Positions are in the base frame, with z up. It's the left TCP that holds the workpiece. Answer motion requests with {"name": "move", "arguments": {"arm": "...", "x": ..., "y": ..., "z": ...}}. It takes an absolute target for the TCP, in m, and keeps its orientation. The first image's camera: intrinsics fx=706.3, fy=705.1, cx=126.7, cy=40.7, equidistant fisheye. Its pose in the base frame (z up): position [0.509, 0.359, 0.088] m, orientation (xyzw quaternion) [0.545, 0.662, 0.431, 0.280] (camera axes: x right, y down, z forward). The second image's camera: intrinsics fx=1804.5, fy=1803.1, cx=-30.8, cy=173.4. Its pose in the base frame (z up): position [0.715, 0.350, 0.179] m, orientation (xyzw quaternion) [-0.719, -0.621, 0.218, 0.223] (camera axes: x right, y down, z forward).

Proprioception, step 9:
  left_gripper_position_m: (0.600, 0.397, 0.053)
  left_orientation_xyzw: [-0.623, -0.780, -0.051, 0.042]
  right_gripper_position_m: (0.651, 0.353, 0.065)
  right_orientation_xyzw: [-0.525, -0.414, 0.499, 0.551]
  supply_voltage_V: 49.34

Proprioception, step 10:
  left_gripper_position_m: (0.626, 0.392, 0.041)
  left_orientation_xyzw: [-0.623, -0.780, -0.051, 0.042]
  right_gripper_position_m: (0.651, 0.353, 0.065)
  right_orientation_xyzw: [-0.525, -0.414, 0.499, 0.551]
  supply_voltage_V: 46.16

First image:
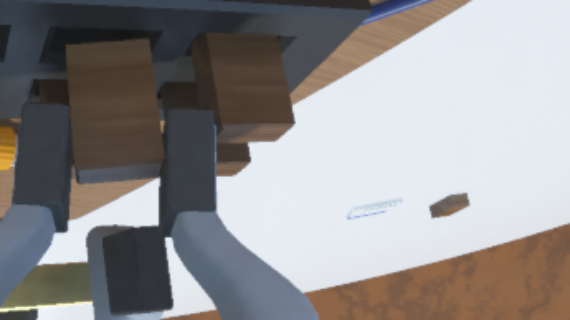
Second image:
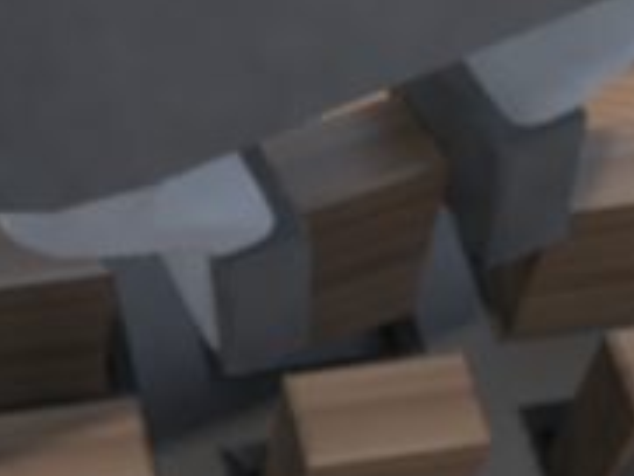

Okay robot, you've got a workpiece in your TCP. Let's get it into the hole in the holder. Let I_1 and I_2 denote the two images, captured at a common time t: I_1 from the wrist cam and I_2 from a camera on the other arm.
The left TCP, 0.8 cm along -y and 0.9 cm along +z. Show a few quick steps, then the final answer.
Now at (0.626, 0.392, 0.041)
Move by (0.000, -0.008, 0.009)
x: 0.626 + 0.000 = 0.626
y: 0.392 - 0.008 = 0.384
z: 0.041 + 0.009 = 0.050
So: {"name": "move", "arguments": {"arm": "left", "x": 0.626, "y": 0.384, "z": 0.050}}

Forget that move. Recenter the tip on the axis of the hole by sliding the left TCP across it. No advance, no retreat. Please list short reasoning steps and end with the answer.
Now at (0.626, 0.392, 0.041)
Move by (-0.001, -0.002, 0.000)
x: 0.626 - 0.001 = 0.625
y: 0.392 - 0.002 = 0.390
z: 0.041 + 0.000 = 0.041
So: {"name": "move", "arguments": {"arm": "left", "x": 0.625, "y": 0.390, "z": 0.041}}

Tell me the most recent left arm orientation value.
[-0.623, -0.780, -0.051, 0.042]
